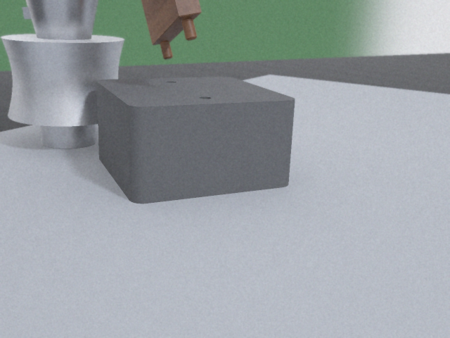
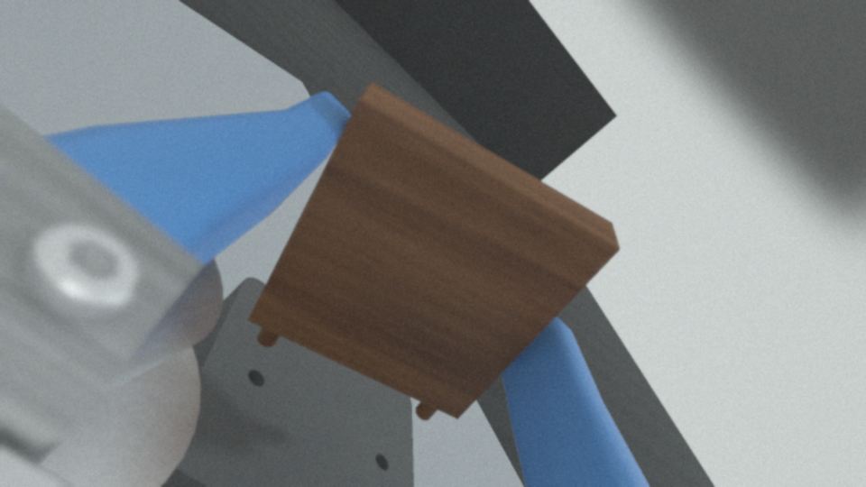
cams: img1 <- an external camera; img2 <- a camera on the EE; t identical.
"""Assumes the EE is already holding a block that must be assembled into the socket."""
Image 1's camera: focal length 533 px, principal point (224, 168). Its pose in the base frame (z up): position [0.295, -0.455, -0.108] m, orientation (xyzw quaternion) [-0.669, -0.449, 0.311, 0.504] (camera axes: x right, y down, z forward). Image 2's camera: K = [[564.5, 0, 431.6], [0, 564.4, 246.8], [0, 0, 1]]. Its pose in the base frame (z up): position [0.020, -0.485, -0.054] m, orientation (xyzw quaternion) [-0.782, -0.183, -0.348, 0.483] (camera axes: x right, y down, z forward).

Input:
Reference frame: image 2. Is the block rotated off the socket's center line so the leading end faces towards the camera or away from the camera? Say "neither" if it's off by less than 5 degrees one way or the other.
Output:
Away

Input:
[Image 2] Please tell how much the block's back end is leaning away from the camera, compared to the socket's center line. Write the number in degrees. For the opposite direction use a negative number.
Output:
-17

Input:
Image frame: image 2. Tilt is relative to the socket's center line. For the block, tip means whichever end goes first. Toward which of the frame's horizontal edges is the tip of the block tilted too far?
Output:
Toward the bottom edge

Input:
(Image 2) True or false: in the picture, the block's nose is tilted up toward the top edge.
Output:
False

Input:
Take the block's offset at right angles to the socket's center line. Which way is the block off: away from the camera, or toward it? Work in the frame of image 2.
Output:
toward

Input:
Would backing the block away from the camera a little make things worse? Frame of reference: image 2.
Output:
No

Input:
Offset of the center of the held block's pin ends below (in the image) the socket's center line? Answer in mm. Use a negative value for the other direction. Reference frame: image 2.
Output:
-4.7

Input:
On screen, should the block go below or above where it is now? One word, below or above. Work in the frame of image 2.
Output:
below

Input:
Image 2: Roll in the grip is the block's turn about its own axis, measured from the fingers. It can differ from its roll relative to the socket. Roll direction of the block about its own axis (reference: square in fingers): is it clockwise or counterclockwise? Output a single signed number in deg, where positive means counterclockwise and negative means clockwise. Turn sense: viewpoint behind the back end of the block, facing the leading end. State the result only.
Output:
+2

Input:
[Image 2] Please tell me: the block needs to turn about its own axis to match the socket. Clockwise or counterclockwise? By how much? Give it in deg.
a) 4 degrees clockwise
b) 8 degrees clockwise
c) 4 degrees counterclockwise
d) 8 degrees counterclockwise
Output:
c

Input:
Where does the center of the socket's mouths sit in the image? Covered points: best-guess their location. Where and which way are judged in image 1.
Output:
(186, 89)

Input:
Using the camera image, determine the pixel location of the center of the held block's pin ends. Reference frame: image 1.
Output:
(179, 50)

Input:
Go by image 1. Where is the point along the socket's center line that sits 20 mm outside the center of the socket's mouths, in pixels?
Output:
(187, 41)

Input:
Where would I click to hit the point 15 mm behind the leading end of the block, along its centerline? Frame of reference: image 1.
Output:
(170, 14)

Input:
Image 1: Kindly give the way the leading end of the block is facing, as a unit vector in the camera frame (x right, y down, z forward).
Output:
[0.23, 0.97, 0.10]

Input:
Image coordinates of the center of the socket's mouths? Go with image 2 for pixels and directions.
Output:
(322, 422)

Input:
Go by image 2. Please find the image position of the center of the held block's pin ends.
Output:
(346, 378)

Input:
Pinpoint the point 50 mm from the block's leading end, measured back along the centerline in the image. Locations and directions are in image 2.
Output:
(451, 231)

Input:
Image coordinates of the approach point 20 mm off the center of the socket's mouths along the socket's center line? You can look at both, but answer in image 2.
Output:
(376, 378)

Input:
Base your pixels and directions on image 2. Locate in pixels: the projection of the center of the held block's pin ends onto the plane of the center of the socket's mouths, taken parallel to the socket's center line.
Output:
(303, 414)

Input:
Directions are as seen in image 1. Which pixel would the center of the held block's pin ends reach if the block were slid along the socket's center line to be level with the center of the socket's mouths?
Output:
(178, 87)
